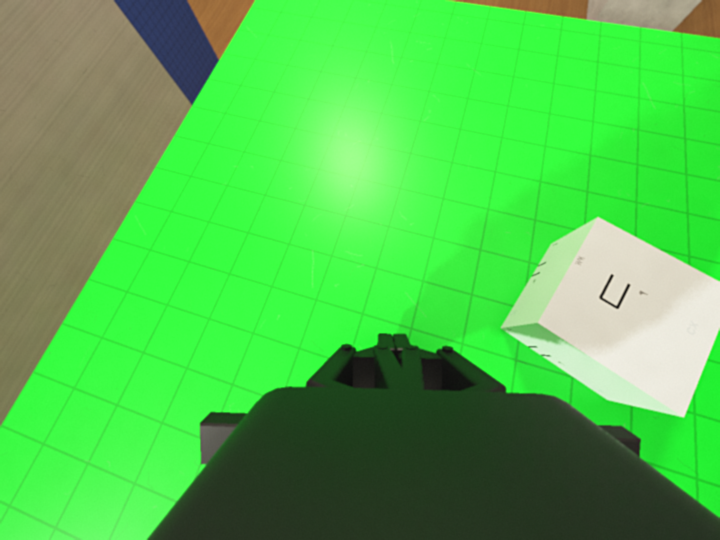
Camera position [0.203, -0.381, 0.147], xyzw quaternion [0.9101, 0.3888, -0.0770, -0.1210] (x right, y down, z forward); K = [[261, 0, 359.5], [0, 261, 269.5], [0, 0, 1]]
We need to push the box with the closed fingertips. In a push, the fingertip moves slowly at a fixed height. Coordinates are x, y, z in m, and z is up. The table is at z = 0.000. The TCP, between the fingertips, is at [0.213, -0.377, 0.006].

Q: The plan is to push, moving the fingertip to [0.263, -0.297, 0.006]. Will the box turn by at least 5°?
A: No

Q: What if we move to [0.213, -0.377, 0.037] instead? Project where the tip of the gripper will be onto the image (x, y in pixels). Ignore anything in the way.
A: [397, 356]

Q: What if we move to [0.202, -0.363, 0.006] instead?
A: [395, 319]
